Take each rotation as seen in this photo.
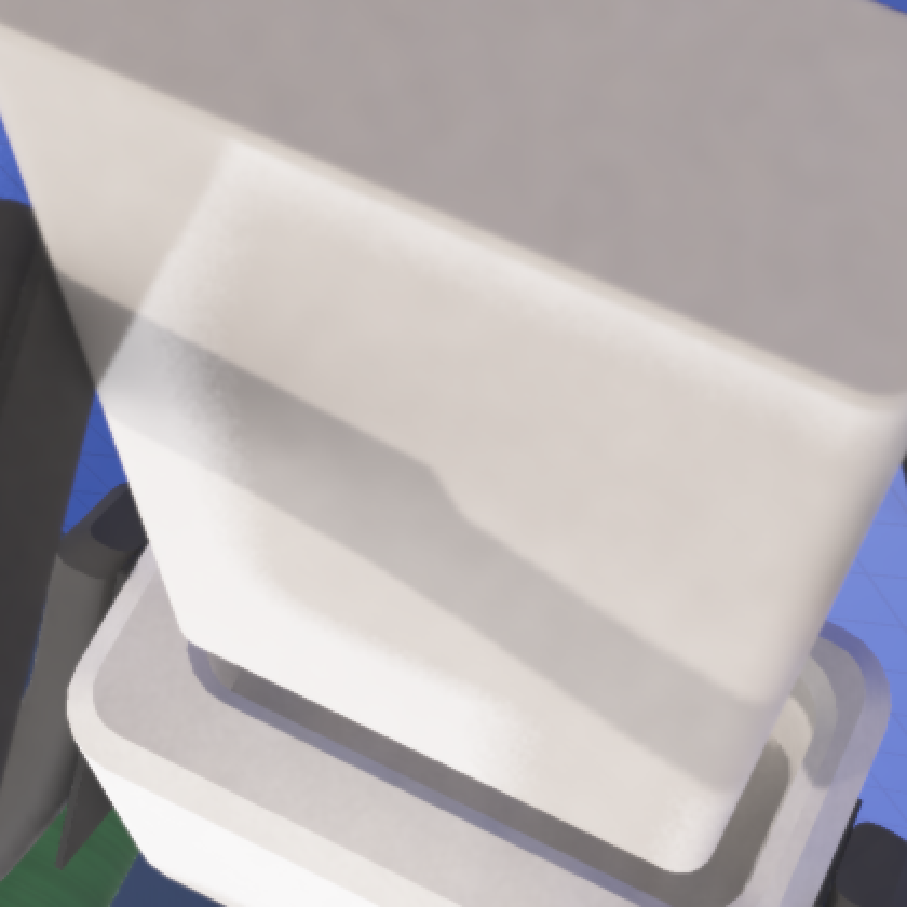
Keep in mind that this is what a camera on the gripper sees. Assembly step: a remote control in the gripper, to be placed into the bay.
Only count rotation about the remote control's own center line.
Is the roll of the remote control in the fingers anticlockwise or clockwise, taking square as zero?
Clockwise
